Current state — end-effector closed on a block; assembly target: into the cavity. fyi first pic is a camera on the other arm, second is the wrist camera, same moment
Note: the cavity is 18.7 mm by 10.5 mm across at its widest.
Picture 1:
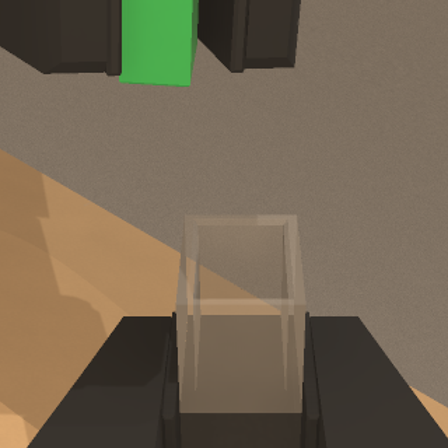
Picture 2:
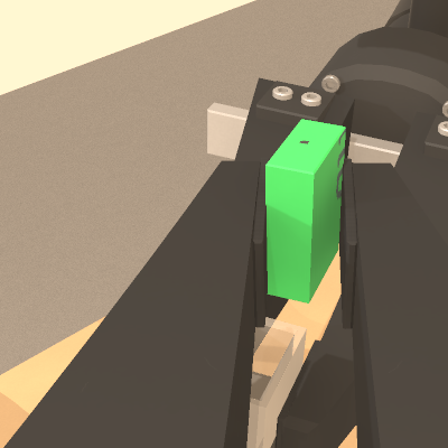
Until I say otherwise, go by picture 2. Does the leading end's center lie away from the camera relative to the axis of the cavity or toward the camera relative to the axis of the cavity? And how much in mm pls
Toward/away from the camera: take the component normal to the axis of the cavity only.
Toward, 4.0 mm
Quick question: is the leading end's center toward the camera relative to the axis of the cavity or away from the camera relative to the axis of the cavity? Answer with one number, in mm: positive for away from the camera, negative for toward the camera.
-4.0
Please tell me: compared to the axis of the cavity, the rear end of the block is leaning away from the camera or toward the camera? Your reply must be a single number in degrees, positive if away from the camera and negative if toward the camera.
0
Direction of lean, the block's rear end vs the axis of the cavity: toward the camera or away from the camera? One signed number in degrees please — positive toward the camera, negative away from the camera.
0
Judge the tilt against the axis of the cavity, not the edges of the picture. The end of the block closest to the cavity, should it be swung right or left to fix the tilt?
It should be swung left.
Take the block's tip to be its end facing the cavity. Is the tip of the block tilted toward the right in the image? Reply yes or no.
yes
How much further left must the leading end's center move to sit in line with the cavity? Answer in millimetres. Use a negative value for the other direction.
7.7
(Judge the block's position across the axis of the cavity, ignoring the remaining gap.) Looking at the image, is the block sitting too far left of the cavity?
No
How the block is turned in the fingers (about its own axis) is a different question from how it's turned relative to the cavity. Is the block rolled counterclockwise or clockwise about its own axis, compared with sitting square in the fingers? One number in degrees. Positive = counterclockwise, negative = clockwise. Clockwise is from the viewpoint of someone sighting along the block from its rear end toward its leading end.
-18
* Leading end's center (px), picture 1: (160, 63)
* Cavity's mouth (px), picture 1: (240, 256)
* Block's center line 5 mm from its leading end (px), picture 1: (161, 14)
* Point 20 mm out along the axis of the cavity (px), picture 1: (240, 88)
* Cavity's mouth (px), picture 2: (250, 355)
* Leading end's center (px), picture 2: (303, 271)
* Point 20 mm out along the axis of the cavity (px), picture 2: (256, 264)
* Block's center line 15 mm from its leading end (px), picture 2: (305, 191)
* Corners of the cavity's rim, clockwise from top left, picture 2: (241, 316), (294, 331), (259, 397), (201, 380)
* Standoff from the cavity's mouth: 22.2 mm
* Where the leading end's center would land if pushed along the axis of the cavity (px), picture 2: (292, 373)
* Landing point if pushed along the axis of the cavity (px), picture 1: (168, 250)
